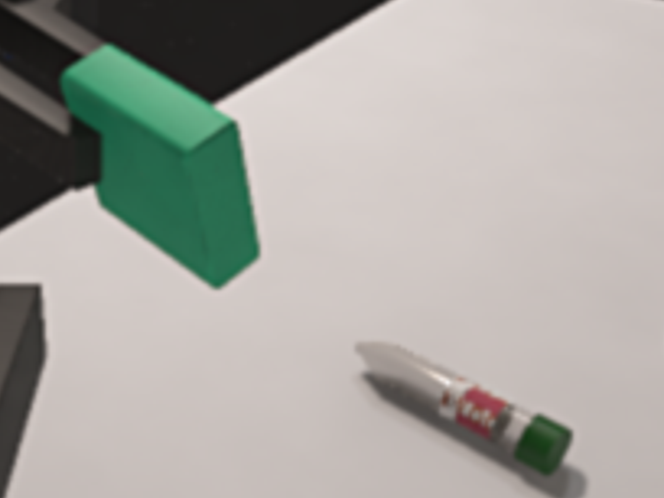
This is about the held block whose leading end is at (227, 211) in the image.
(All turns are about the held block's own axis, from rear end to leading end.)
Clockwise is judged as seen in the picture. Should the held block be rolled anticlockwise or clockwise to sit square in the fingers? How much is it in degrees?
17° clockwise
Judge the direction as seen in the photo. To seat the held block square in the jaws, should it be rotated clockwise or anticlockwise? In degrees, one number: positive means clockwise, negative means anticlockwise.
17
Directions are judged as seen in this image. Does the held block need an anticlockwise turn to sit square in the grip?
No
